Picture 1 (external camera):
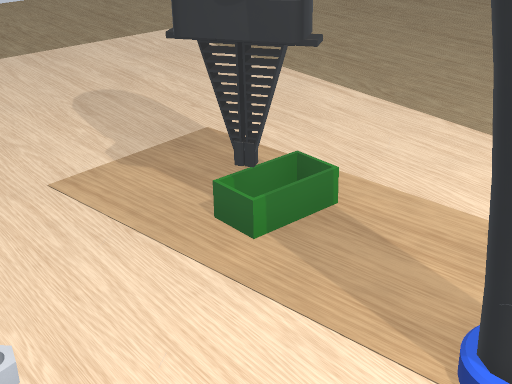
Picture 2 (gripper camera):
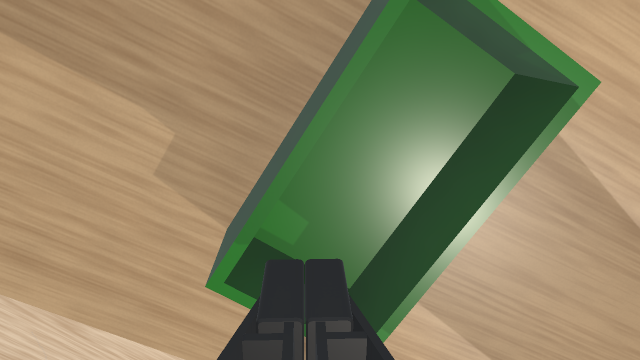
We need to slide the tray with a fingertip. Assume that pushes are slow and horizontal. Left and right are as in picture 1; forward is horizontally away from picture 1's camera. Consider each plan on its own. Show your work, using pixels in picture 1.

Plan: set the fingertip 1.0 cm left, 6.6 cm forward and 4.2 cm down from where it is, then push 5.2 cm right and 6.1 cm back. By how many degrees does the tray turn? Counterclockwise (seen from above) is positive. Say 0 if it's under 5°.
Center of mass: (276, 196)
Path: (237, 176) to (292, 202)
Looking along the push, its line passes 0.7 cm left of the center of mass.
Pushing on the left turns it clockwise.
Answer: -41

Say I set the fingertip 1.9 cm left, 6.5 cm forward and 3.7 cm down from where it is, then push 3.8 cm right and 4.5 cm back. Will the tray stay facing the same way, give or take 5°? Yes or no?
Center of mass: (276, 196)
Path: (229, 172) to (268, 191)
The line of the push goes through the center of mass.
That leaves almost no lever to turn it.
Answer: Yes

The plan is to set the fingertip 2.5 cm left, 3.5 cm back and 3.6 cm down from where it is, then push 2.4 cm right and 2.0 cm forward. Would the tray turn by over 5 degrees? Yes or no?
Center of mass: (276, 196)
Path: (219, 217) to (246, 206)
The line of the push goes through the center of mass.
That leaves almost no lever to turn it.
Answer: No
